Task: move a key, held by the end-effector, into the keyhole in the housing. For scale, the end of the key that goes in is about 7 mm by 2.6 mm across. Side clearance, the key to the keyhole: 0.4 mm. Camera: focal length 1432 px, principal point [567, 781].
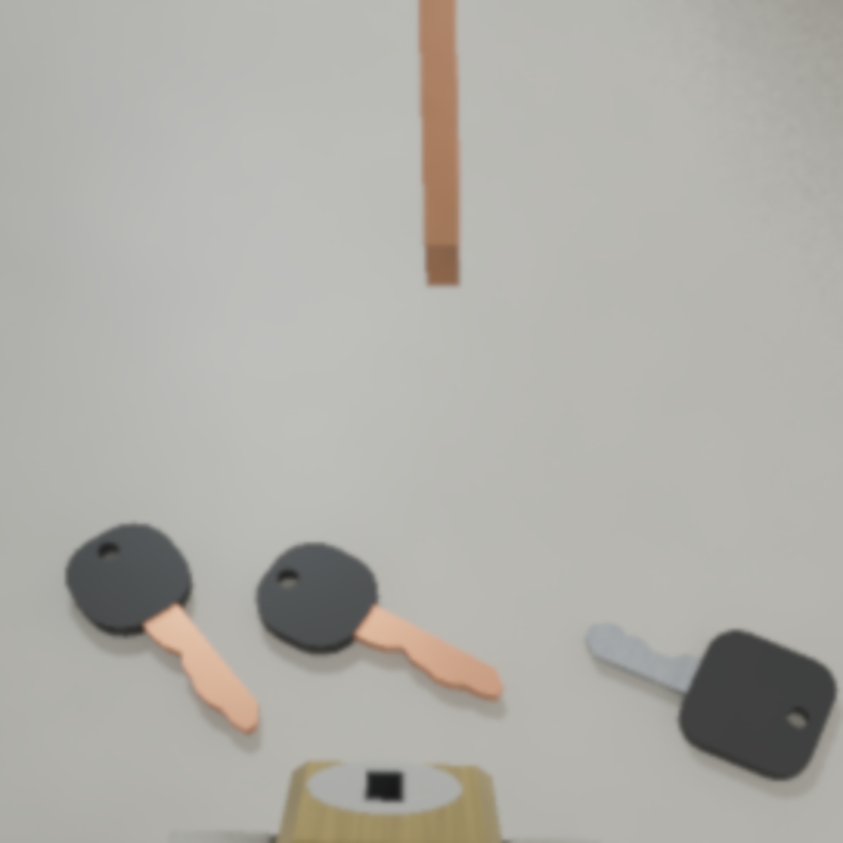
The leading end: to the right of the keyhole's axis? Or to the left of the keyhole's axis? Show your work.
Leading end at [443, 286], keyhole at [385, 786]
Gap along the axis ≈ 40.2 mm
Pushed straight in, it lands at [426, 771]
Its miss has a component of 40.6 px to the right
Scale that way ≈ 11.69 px/mm
Offset = 40.6 / 11.69 = 3.5 mm
So: right
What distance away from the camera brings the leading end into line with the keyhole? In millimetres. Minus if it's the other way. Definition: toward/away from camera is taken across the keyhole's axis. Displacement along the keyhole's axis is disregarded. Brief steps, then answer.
Leading end at [443, 286], keyhole at [385, 786]
Gap along the axis ≈ 40.2 mm
Pushed straight in, it lands at [426, 771]
Its miss has a component of 15.7 px further from the camera
Scale that way ≈ 3.96 px/mm
Offset = 15.7 / 3.96 = 4.0 mm
So: -4.0
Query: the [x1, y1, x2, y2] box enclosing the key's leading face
[426, 285, 461, 286]
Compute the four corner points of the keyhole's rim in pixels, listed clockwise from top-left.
[366, 770], [405, 771], [404, 803], [363, 802]
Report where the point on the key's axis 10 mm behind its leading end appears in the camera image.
[441, 146]
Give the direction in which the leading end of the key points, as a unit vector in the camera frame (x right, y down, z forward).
[-0.01, 0.94, 0.35]
